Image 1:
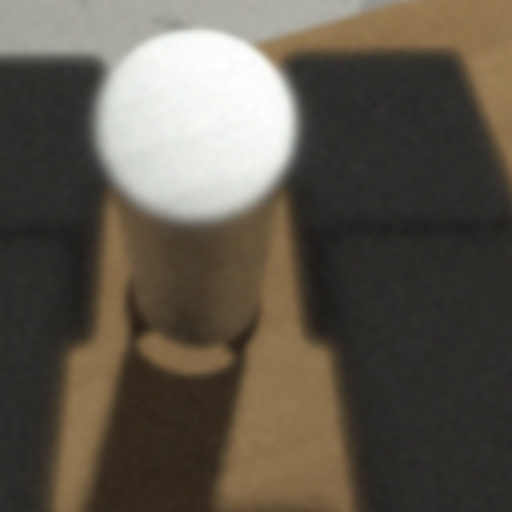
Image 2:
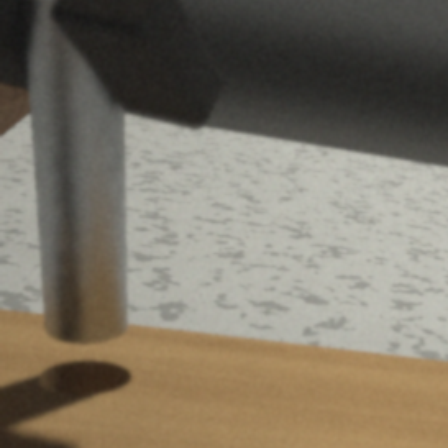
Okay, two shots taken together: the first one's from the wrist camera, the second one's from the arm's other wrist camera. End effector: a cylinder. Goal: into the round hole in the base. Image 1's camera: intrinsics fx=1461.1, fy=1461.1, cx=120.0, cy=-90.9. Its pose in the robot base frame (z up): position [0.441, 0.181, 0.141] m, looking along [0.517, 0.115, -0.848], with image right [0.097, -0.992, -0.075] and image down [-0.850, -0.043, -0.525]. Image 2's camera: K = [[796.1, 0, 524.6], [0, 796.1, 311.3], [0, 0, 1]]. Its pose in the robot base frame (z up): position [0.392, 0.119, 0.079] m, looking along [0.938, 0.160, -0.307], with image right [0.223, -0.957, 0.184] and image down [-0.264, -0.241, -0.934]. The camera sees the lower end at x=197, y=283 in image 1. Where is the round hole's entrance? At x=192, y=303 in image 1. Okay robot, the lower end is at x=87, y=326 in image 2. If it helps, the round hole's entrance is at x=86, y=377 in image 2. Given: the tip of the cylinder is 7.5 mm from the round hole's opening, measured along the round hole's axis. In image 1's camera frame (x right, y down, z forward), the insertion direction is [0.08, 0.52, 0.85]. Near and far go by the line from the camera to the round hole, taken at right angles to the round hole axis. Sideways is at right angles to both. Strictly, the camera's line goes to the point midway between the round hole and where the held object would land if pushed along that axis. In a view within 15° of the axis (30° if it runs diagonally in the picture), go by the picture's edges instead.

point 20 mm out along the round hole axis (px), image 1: x=182, y=212
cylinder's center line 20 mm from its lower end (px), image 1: x=196, y=217
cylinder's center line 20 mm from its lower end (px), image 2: x=81, y=173
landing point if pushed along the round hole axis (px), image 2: x=86, y=380
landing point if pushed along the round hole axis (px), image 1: x=200, y=313
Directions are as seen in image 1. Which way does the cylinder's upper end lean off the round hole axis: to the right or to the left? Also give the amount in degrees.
0.8° right
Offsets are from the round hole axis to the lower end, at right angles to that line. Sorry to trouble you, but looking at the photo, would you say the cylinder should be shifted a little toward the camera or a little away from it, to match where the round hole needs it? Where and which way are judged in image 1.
away
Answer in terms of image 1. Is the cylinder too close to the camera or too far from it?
Too close
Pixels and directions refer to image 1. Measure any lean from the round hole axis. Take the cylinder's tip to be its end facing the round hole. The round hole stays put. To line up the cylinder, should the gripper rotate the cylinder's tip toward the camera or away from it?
Rotate the tip 6.5° toward the camera.
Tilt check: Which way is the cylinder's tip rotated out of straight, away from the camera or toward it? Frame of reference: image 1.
The tip is rotated 6.5° away from the camera.
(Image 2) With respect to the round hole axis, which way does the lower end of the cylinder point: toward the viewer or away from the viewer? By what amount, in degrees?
6.1° away
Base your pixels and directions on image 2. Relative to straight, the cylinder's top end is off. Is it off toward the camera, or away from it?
toward
